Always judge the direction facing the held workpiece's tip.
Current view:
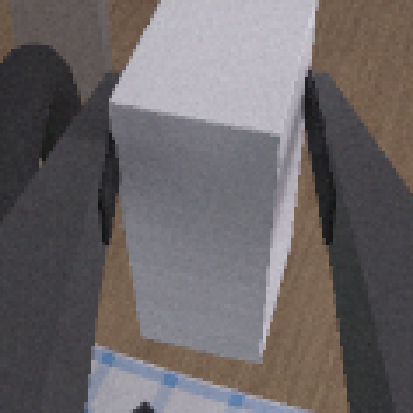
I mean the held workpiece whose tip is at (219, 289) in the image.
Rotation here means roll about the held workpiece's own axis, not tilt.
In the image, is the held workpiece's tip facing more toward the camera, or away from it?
away

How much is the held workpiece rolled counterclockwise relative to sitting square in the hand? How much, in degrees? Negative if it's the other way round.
14.6

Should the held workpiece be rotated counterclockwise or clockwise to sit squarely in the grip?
clockwise
